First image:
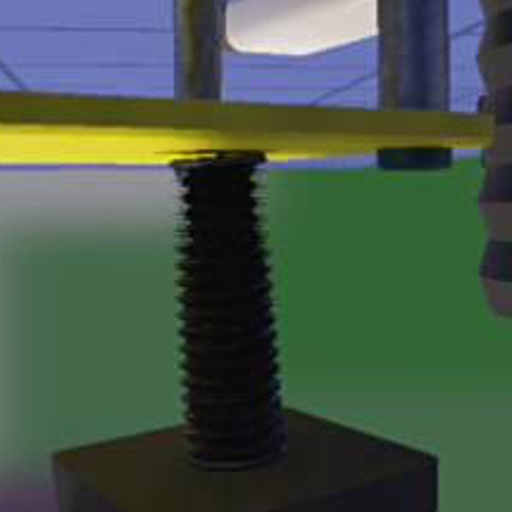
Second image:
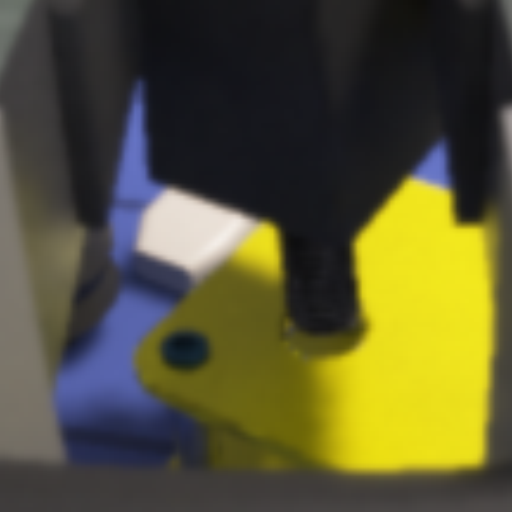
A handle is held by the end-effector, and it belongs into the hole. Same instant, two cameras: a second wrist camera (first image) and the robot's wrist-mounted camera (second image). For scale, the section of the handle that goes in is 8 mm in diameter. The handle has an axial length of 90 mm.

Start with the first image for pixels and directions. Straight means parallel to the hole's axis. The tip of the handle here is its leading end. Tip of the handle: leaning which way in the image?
Left

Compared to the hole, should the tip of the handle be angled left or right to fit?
Right.

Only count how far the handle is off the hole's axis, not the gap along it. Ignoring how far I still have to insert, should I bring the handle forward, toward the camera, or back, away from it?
I should bring it forward.

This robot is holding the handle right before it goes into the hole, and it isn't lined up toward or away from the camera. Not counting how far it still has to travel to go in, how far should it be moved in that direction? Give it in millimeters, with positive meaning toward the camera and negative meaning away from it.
+2 mm

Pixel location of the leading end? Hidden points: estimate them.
(217, 157)

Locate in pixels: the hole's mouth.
(216, 152)

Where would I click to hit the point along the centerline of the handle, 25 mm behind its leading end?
(236, 480)

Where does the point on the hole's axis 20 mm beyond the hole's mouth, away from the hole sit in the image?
(219, 418)

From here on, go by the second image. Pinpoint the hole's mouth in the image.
(325, 327)

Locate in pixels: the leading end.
(324, 313)

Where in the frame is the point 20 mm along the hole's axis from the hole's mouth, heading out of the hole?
(318, 185)

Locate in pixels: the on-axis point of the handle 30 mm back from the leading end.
(298, 91)

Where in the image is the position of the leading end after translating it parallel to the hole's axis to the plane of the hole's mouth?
(324, 315)

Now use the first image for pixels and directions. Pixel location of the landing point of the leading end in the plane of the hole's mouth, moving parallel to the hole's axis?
(217, 153)

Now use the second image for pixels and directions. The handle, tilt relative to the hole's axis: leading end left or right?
right
